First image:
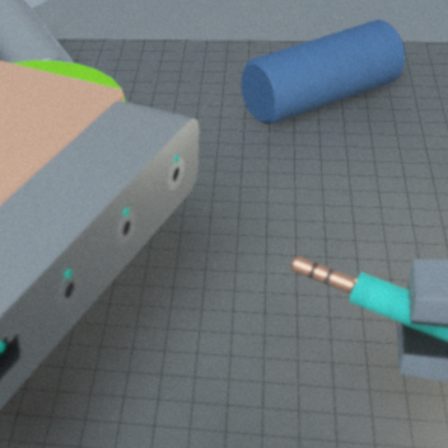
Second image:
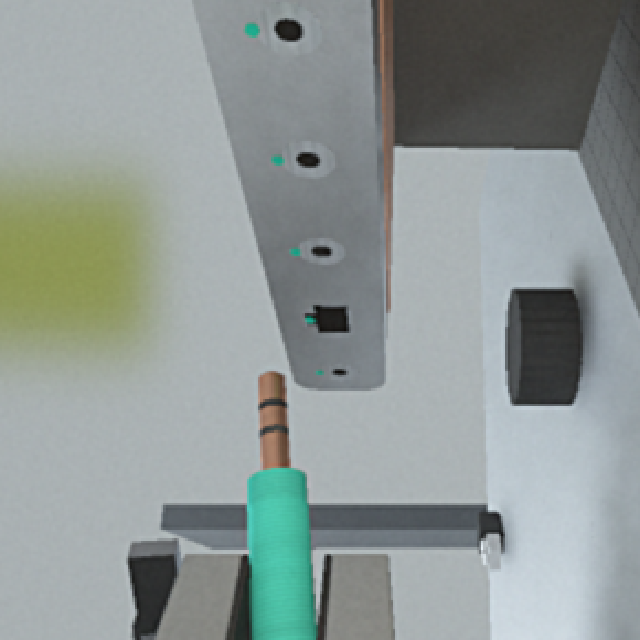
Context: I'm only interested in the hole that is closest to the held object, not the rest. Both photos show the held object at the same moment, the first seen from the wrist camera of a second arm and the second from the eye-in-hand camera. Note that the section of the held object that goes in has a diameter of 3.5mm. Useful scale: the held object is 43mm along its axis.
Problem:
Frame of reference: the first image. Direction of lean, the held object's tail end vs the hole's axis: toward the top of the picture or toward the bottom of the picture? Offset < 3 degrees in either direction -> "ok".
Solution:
Down

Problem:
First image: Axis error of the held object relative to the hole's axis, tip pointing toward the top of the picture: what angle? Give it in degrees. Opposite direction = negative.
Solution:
4

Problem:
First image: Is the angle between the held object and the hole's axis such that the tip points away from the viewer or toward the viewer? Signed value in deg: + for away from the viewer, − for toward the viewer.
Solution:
-8

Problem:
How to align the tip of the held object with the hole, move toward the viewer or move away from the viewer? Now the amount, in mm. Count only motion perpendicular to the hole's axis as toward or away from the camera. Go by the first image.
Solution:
Toward, 2.2 mm

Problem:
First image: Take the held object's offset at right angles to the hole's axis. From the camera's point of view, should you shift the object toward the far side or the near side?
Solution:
The near side
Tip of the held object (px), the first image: [292, 262]
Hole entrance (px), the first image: [126, 228]
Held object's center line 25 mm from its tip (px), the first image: [405, 306]
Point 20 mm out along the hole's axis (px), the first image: [203, 252]
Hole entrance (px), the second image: [308, 159]
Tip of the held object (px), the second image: [271, 375]
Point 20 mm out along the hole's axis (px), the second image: [298, 265]
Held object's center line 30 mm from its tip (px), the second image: [284, 621]
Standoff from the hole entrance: 39.6 mm
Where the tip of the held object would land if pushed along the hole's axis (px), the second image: [297, 141]
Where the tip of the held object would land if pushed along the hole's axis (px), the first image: [134, 214]

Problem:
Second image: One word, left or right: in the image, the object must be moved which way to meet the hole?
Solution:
right

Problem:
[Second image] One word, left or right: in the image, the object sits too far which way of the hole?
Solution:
left
